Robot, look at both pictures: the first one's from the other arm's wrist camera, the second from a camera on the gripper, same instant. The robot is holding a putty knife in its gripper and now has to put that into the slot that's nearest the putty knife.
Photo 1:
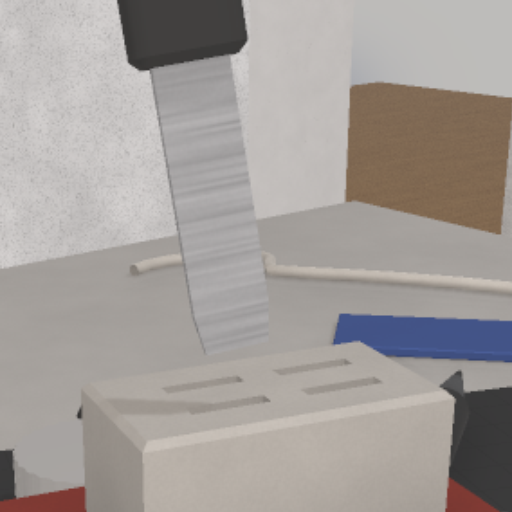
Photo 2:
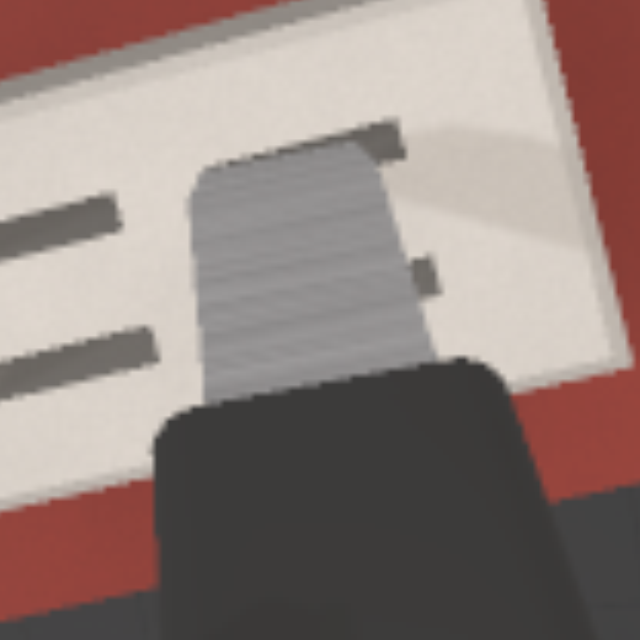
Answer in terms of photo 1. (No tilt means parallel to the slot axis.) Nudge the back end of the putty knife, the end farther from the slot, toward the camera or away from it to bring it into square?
Toward the camera
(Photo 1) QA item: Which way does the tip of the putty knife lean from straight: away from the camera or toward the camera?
The tip leans 9° toward the camera.
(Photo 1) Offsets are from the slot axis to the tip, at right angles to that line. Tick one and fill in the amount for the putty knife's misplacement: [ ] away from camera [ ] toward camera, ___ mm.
Toward camera, 1.8 mm
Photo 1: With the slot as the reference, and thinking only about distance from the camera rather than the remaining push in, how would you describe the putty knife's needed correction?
Further from the camera
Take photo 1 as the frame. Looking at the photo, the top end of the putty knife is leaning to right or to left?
left
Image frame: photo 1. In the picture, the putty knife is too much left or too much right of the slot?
Too much right
